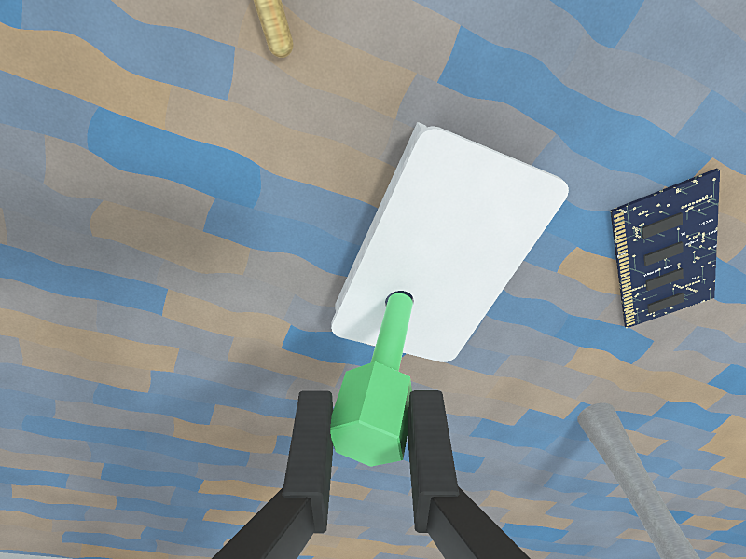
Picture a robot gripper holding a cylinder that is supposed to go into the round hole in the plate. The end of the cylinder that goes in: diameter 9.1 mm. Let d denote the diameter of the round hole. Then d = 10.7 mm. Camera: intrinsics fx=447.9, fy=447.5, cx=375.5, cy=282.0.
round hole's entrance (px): (399, 302)
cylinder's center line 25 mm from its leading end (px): (387, 355)
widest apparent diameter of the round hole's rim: 29 px
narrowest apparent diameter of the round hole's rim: 22 px
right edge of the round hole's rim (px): (413, 299)
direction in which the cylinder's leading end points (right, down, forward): [0.21, -0.63, 0.75]
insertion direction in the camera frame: [-0.08, -0.58, 0.81]
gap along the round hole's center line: 2.7 mm
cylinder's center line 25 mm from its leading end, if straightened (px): (410, 351)
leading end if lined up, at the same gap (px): (400, 306)
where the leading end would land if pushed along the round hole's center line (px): (399, 298)
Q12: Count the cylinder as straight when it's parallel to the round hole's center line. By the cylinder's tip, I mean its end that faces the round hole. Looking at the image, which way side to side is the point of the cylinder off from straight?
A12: Right
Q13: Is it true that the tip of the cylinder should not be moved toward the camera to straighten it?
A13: Yes
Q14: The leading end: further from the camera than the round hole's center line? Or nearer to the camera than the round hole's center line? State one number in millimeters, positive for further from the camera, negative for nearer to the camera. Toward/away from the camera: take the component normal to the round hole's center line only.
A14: -1.8
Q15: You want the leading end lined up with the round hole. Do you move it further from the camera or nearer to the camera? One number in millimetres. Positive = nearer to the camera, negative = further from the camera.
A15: -1.8
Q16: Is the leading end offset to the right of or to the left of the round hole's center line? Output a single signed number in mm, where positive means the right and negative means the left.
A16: 0.3
